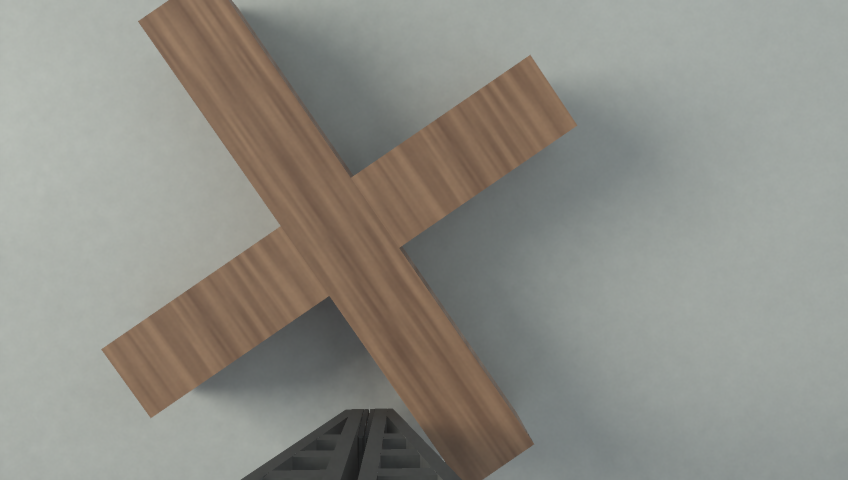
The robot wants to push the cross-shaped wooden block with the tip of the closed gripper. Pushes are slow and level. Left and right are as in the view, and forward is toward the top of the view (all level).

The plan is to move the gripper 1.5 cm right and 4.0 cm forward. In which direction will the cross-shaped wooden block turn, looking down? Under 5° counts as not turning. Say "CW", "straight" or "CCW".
CCW

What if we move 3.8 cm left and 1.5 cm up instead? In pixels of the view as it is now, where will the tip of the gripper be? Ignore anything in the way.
[193, 462]
